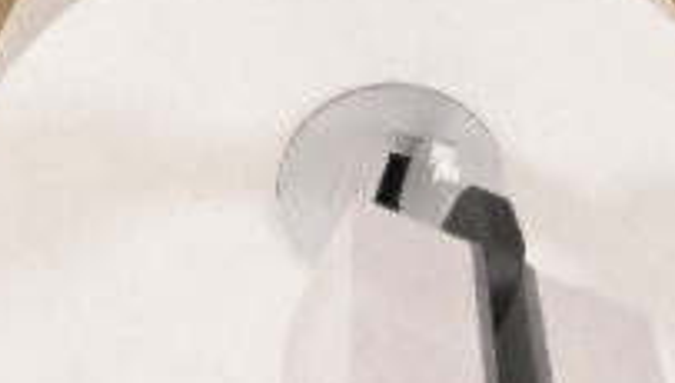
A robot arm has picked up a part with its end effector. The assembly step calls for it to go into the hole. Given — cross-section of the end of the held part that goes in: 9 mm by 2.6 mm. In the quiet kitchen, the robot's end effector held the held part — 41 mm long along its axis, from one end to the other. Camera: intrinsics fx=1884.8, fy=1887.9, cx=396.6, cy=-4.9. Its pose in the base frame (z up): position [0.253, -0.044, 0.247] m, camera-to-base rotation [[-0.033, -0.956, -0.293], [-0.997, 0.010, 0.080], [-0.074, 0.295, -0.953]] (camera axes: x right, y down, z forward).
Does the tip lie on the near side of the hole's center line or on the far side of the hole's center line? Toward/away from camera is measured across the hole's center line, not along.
near side
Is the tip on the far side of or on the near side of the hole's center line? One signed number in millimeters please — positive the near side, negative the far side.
4.3
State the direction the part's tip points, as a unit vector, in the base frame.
[0.04, 0.16, -0.99]
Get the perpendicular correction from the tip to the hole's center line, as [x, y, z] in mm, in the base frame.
[-4.9, 3.7, 0.3]
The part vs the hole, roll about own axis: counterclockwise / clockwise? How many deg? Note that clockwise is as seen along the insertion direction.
7.3 degrees clockwise
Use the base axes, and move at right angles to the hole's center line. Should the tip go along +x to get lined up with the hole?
no
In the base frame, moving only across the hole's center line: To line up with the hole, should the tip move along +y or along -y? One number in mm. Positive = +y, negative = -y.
3.7
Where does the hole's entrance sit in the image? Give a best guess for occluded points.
(391, 193)
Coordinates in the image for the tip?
(424, 159)
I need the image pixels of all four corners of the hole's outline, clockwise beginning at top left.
(390, 151), (418, 158), (392, 233), (364, 226)
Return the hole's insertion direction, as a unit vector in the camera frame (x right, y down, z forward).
[-0.07, -0.34, 0.94]
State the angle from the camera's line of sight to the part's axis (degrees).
24.8
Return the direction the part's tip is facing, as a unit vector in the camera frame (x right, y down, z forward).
[-0.09, -0.33, 0.94]
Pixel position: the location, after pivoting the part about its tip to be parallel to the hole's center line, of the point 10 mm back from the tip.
(432, 199)
